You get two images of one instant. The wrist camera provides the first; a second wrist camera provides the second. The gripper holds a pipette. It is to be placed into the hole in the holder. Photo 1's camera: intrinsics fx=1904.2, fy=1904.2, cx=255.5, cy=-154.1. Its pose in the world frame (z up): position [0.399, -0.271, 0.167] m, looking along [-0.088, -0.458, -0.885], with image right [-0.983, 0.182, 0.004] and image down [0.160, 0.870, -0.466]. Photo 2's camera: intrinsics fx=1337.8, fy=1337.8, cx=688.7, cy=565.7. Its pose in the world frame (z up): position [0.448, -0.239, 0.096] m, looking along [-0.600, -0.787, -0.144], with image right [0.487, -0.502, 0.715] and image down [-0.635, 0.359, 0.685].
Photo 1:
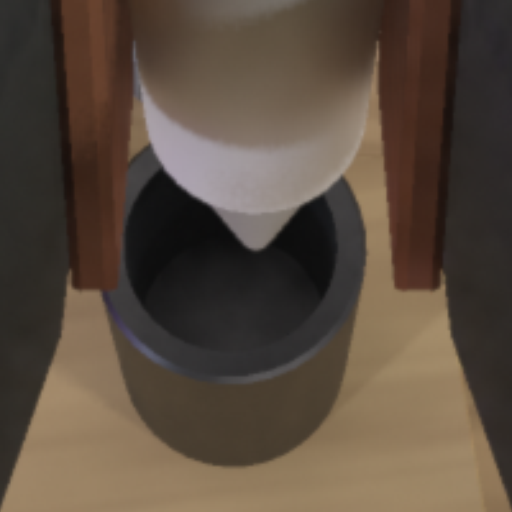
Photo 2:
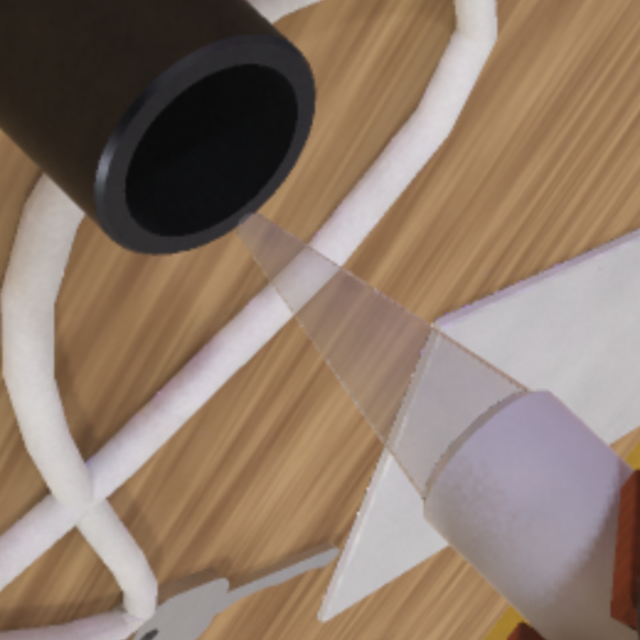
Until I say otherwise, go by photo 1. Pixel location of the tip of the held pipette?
[255, 233]

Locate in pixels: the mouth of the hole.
[230, 244]

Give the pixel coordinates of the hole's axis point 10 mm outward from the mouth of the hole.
[229, 200]

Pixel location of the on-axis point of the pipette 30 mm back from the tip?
[255, 68]

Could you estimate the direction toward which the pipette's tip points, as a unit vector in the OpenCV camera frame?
[0.00, 0.47, 0.88]

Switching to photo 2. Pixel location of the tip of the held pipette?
[248, 224]

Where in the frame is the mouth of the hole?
[215, 153]

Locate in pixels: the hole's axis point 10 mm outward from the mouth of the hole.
[310, 245]

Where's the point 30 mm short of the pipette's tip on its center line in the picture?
[548, 513]

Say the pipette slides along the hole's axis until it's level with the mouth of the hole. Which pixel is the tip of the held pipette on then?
[196, 173]

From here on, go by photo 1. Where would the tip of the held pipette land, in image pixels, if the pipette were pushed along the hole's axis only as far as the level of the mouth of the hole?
[255, 256]

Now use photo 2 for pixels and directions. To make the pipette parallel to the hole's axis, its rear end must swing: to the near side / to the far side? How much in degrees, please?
0°

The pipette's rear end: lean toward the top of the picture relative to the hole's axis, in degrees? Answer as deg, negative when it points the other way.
0

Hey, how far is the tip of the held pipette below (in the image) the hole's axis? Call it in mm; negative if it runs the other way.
1.9
